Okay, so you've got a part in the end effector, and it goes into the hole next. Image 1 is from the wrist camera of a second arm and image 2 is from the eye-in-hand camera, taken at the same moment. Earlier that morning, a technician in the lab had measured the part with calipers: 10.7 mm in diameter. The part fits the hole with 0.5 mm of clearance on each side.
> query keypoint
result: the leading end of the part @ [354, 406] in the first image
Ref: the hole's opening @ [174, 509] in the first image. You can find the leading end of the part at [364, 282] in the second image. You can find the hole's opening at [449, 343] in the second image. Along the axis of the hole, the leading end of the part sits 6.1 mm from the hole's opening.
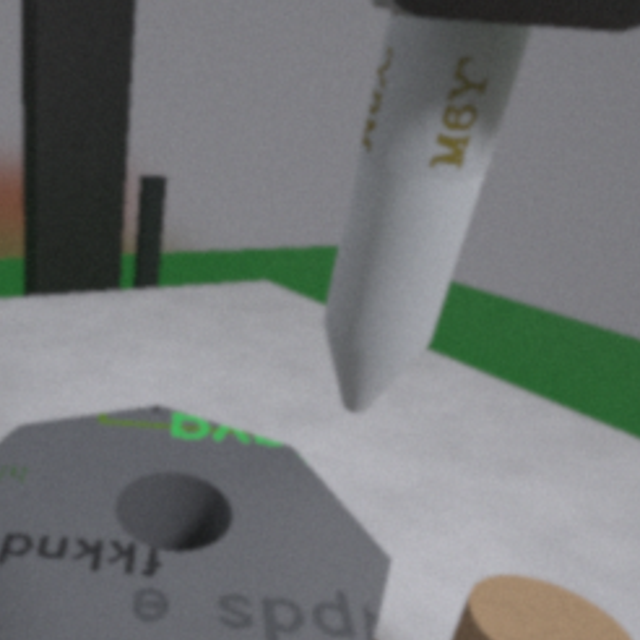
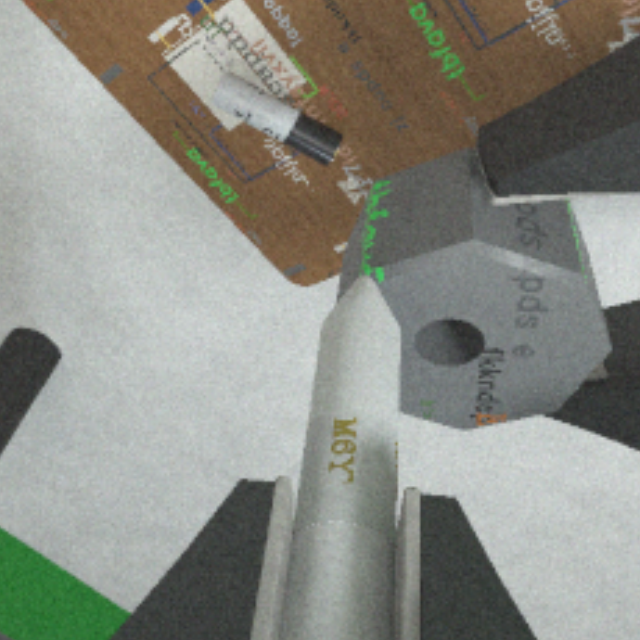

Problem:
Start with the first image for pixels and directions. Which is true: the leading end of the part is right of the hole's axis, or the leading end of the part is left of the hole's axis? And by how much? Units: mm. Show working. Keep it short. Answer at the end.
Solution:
Tip at [354, 406], hole at [174, 509]
Gap along the axis ≈ 6.1 mm
Pushed straight in, it lands at [342, 450]
Its miss has a component of 153.2 px right
Scale that way ≈ 9.36 px/mm
Offset = 153.2 / 9.36 = 16.4 mm
=> 16.4 mm right
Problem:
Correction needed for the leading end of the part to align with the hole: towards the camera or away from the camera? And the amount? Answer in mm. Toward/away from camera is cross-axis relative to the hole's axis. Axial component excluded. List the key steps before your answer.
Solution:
The first image: tip at [354, 406], hole at [174, 509]
The second image: tip at [364, 282], hole at [449, 343]
Let g be the gap along the axis, d the offset away from the first image's camera, and s the offset to the right in the first image
s ≈ 16.4 mm
In the first image it looks 13.4 mm out along the axis: 0.75 g + 0.65 d - 0.11 s = 13.4
In the second image it looks -12.1 mm across the axis (right is positive): -0.97 d + 0.24 s = -12.1
Solving: g = 5.9 mm, d = 16.5 mm
=> 16.5 mm towards
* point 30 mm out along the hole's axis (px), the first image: [205, 207]
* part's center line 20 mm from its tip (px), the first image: [402, 230]
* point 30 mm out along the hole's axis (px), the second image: [451, 510]
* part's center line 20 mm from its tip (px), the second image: [355, 395]
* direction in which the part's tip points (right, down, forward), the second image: [0.06, -0.66, 0.75]
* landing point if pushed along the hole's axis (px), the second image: [368, 255]
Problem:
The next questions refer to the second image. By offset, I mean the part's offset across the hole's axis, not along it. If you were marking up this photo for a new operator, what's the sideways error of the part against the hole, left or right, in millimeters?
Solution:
Left, 13.5 mm
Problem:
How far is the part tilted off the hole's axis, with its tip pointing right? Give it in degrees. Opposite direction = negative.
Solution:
-1
